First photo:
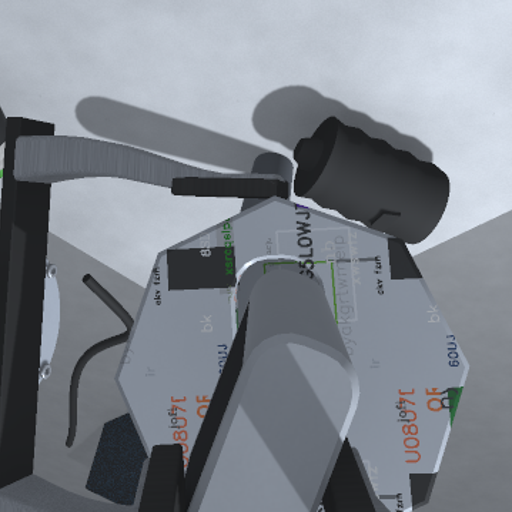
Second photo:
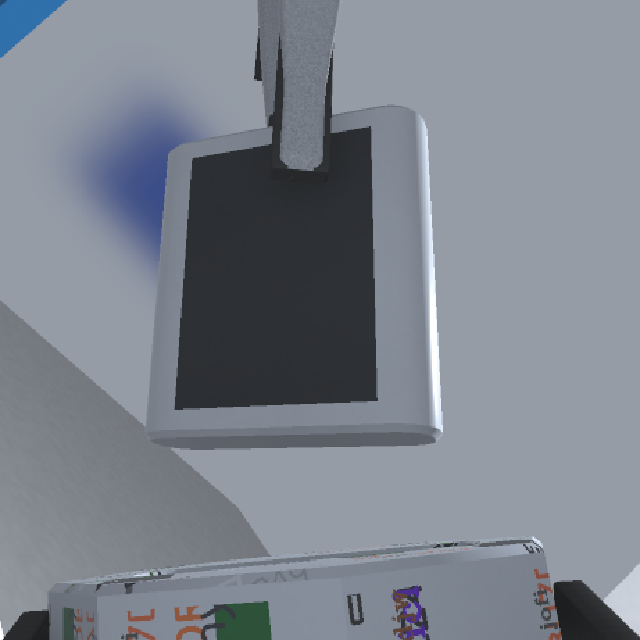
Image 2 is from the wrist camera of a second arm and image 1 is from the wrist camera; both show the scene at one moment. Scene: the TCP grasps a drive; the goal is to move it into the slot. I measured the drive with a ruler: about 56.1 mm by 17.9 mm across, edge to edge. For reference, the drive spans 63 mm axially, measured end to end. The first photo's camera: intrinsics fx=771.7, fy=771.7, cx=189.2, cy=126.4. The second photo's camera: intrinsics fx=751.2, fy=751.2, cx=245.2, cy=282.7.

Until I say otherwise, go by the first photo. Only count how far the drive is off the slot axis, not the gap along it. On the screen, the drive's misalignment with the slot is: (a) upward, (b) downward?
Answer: (a) upward
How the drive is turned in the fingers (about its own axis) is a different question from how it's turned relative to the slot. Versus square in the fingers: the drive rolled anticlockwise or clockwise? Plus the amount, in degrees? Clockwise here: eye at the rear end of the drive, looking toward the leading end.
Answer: Clockwise, 25°
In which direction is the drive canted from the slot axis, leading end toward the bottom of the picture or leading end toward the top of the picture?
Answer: Up
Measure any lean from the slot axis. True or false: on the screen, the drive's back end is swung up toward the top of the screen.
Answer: False
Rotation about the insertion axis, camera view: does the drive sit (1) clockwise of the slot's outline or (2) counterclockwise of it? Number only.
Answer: 1
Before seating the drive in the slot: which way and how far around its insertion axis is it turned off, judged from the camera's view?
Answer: clockwise 25°
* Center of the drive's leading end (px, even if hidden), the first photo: (257, 385)
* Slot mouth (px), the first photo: (283, 378)
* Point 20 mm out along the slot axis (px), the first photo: (282, 393)
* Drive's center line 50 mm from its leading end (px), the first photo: (253, 478)
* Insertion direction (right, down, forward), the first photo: [0.13, 0.15, 0.98]
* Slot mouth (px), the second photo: (307, 558)
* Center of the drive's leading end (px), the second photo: (286, 441)
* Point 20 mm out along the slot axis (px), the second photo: (295, 447)
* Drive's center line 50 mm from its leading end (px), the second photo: (291, 198)
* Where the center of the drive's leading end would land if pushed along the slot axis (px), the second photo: (299, 560)
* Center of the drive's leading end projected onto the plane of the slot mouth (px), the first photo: (260, 371)
